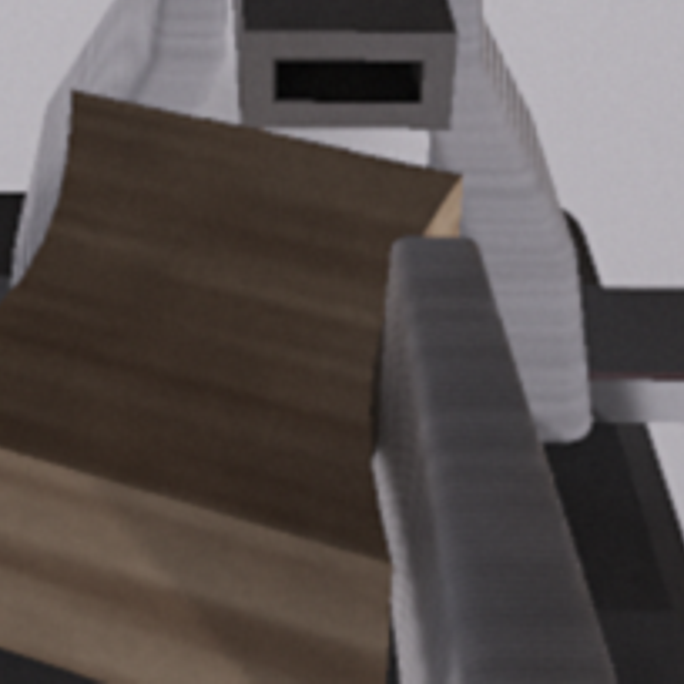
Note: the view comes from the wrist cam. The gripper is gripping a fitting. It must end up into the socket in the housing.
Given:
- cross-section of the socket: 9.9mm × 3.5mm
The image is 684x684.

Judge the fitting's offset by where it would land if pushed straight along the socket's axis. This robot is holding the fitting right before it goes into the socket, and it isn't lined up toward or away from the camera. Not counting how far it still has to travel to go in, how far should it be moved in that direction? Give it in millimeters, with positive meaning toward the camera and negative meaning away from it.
-1.1 mm

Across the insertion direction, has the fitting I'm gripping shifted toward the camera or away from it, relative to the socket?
It has shifted toward the camera.

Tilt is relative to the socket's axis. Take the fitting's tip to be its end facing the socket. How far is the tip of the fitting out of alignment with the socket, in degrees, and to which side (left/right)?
16.4 degrees, right

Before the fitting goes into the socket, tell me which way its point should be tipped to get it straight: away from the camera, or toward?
Toward

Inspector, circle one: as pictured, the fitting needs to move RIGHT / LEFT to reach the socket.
Right

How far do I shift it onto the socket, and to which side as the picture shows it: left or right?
5.1 mm to the right
